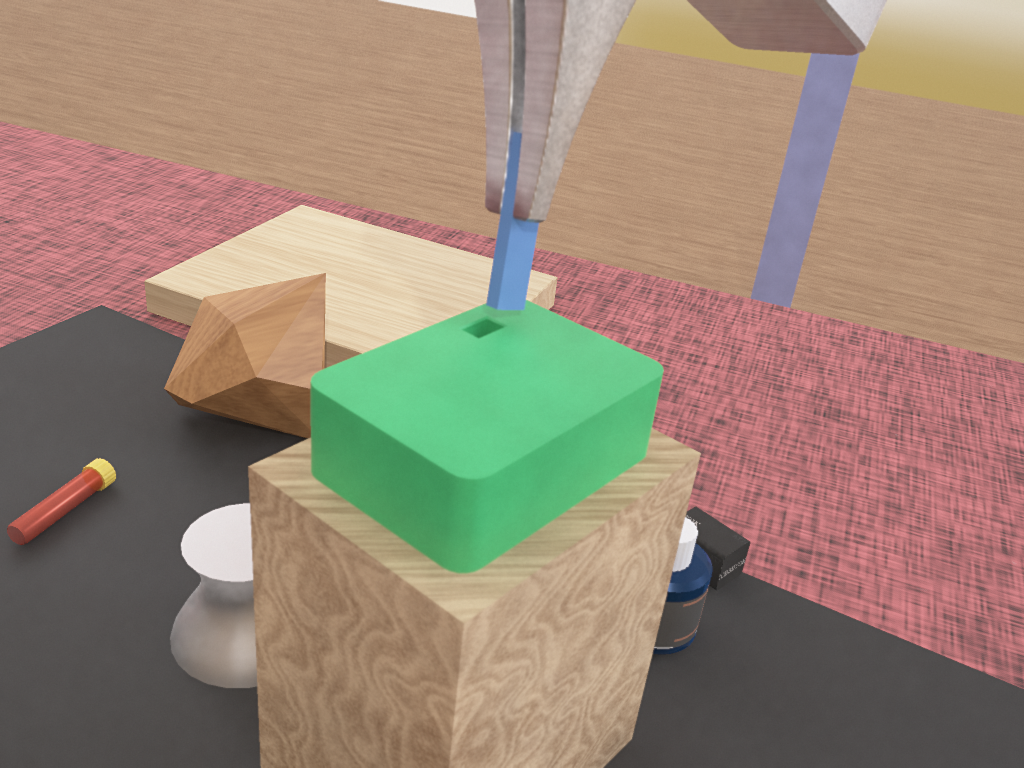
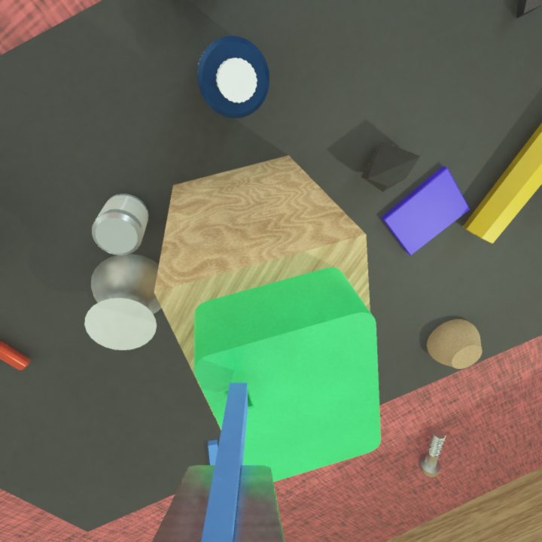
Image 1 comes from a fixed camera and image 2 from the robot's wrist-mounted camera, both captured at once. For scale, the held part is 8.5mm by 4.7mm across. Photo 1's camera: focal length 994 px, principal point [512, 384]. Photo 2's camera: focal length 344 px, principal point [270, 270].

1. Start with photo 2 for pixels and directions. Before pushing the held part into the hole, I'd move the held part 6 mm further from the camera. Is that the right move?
No. Tilt the held part's back end 10° to the right and 13° further from the camera, pivoting on its tip. Twist it 13° anticlockwise, as seen from its back end. Then make that move, and push it straight in.
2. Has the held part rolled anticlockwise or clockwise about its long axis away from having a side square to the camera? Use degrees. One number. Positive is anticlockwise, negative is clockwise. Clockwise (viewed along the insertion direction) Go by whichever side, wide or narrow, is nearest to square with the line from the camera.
8
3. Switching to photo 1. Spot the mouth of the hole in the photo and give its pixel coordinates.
[483, 326]
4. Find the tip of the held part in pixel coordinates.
[505, 307]
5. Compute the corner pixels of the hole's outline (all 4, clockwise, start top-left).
[461, 328], [487, 316], [505, 325], [478, 337]
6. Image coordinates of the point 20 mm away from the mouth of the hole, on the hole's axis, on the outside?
[490, 252]
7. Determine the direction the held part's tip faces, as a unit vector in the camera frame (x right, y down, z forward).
[-0.16, 0.96, 0.25]
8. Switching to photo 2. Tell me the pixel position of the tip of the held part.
[238, 396]
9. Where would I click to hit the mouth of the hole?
[239, 400]
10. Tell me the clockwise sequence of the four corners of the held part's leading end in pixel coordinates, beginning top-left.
[229, 382], [247, 382], [247, 408], [230, 408]
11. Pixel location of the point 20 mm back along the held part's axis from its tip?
[230, 456]
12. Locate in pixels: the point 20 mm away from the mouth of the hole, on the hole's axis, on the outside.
[247, 467]
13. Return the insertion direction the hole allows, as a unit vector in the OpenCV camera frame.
[-0.18, -0.51, 0.84]
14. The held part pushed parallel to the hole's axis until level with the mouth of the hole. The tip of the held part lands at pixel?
[237, 385]
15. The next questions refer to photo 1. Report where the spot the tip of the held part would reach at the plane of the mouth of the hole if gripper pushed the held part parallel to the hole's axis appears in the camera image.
[503, 321]
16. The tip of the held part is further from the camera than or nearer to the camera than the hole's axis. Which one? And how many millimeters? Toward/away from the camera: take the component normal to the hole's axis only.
Further, 4 mm
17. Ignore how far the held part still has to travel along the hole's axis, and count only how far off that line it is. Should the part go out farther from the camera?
No
